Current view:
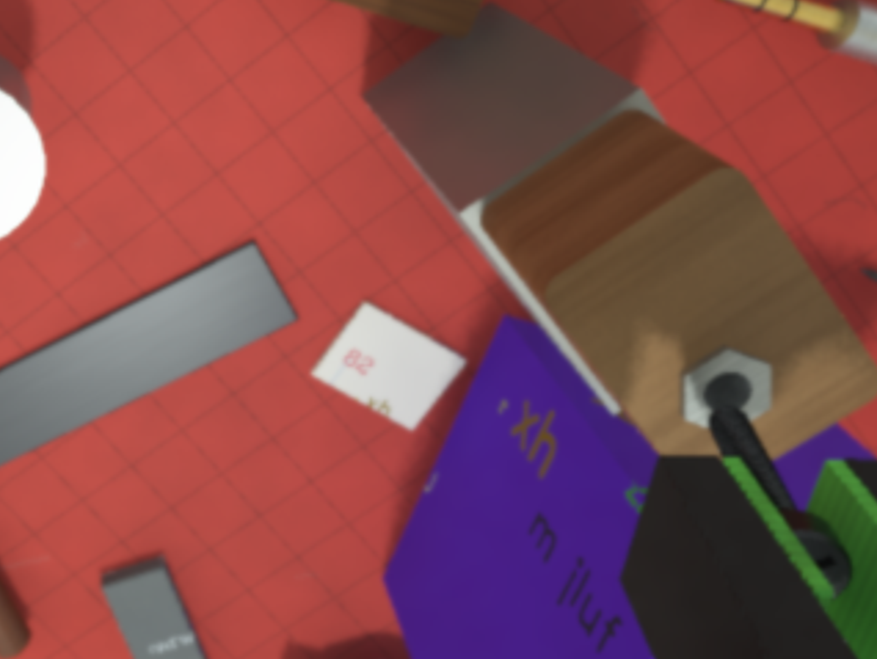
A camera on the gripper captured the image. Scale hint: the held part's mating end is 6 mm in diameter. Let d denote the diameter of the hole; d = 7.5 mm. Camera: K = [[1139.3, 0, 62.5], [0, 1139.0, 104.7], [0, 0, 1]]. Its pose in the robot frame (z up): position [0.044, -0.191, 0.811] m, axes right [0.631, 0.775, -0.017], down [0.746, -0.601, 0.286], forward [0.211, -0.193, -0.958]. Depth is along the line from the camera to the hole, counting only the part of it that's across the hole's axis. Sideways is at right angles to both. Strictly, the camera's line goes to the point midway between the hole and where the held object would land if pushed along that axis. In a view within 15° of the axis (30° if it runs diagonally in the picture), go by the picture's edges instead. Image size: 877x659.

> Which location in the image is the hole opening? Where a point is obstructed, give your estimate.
(727, 392)
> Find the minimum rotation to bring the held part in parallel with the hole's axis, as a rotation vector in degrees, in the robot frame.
[-12, 8, 0]
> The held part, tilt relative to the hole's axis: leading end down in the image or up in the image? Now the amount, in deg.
Up, 11°
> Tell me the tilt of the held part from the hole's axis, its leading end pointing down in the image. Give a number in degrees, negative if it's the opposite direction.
-11
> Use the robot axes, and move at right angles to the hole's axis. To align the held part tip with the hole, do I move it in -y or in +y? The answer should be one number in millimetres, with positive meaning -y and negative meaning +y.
-3.1
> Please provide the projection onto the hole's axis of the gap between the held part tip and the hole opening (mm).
4.6 mm
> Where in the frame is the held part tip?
(727, 421)
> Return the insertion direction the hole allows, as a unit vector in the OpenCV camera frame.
[0.02, -0.29, 0.96]
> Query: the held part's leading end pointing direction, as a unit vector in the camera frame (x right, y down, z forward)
[0.26, -0.29, 0.92]
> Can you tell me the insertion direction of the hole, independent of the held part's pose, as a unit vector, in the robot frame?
[0.00, 0.00, -1.00]
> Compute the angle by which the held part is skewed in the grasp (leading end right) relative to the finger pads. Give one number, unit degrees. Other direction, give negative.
14
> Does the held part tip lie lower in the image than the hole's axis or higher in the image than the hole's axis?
Lower
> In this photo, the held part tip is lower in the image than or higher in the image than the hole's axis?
Lower
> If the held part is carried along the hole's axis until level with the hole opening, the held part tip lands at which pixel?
(712, 405)
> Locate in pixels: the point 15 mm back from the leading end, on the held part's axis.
(756, 479)
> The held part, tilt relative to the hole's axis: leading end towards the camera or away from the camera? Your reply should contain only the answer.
Away
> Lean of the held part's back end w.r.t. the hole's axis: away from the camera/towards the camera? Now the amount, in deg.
Towards, 10°
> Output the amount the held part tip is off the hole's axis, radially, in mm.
3.1 mm
